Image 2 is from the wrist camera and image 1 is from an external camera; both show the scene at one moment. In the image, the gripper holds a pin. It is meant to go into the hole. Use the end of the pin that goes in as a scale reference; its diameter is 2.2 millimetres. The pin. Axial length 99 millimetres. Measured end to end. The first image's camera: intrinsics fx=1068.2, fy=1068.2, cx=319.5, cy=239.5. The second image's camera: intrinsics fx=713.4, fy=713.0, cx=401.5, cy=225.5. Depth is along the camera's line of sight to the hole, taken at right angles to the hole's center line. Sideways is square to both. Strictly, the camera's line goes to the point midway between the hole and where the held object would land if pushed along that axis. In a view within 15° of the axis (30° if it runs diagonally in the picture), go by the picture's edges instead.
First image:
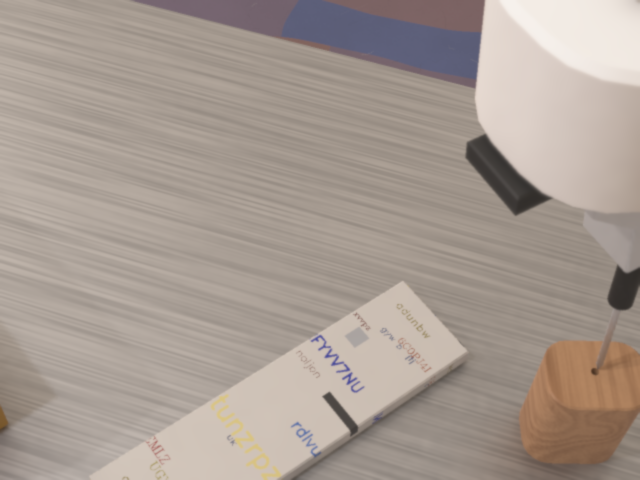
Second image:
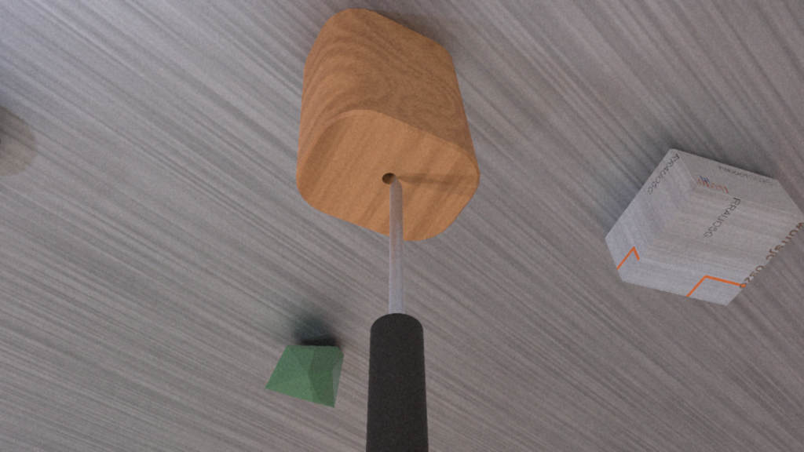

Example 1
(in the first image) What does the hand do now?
Tilt the pin's back end 5.0 degrees right, pivoting on its leading end. Shift the pin 1.2 mm toward the camera. Then guide it straight in.
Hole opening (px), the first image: [594, 371]
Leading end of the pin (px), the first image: [597, 369]
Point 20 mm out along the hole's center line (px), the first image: [611, 339]
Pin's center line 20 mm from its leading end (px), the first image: [608, 334]
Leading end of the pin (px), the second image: [396, 177]
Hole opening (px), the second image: [389, 178]
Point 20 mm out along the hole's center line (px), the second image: [395, 254]
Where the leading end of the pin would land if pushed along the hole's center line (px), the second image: [396, 177]
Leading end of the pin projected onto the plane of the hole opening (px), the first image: [597, 369]
